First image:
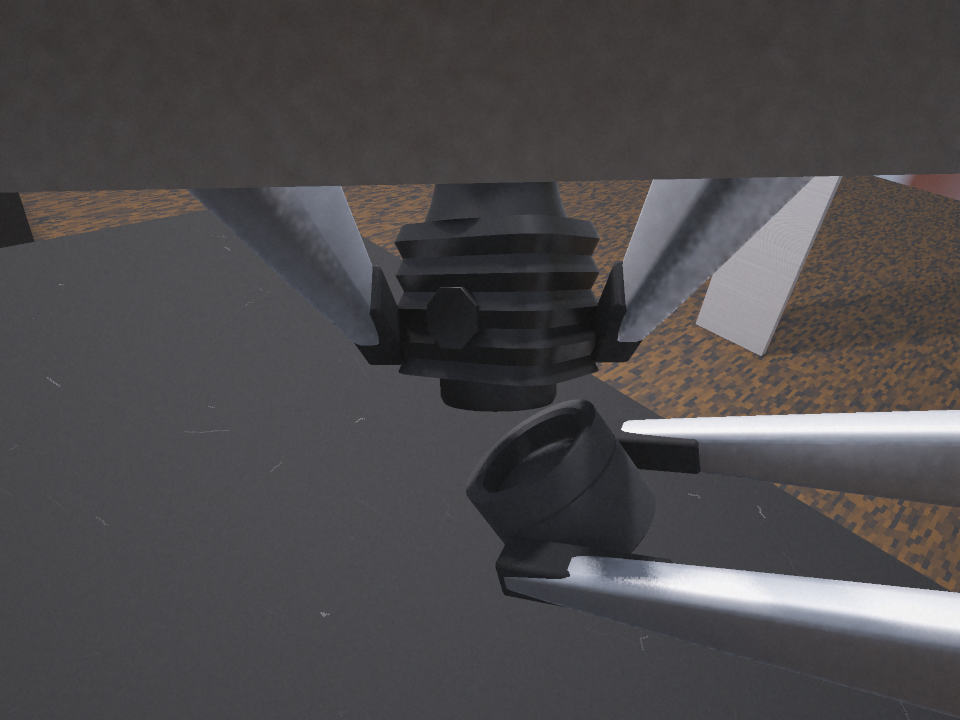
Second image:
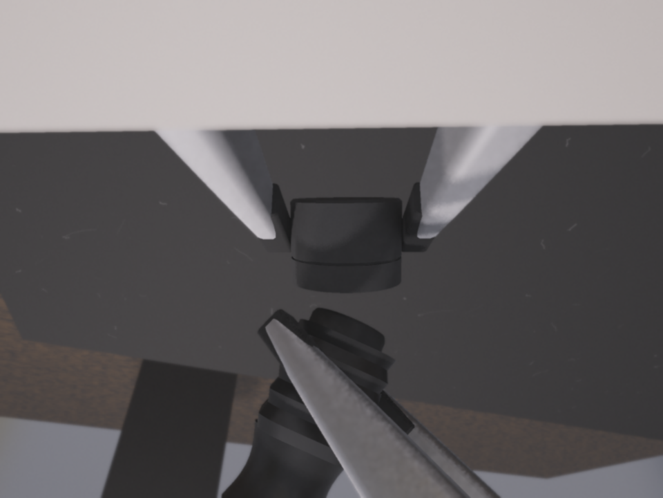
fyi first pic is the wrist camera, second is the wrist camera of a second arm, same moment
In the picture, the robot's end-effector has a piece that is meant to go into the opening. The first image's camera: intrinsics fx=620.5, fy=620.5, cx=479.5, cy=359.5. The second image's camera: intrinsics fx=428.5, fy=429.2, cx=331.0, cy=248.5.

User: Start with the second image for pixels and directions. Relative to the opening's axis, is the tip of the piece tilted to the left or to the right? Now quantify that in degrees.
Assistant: Right, 22°

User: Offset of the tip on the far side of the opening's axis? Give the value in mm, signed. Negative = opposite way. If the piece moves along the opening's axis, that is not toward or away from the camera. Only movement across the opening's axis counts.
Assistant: -1.9

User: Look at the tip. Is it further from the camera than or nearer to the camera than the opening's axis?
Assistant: Nearer

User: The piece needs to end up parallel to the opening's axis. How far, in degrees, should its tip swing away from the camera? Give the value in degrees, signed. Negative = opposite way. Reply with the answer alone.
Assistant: -28

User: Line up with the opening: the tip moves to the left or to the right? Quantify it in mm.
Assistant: Left, 1.0 mm

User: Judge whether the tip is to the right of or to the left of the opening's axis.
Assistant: Right

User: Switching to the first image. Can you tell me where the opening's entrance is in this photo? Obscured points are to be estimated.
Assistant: (528, 448)

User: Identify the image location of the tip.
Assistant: (498, 400)

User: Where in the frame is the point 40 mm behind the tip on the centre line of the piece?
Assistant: (495, 195)

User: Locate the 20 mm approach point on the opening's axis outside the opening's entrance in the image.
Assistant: (472, 372)

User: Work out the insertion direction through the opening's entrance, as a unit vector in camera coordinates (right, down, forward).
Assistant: [0.58, 0.79, 0.21]

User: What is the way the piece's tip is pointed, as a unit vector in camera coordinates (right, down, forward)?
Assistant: [0.02, 0.99, 0.13]

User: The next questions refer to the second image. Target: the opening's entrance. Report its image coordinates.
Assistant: (346, 279)

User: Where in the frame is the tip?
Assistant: (349, 323)

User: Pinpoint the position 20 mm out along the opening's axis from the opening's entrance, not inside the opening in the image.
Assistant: (346, 344)

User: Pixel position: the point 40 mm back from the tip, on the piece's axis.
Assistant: (293, 460)

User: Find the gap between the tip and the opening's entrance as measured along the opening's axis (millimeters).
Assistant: 12.8 mm

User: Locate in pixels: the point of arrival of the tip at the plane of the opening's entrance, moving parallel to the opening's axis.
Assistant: (349, 281)

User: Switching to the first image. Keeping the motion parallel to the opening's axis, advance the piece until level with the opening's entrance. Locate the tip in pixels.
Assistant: (533, 448)
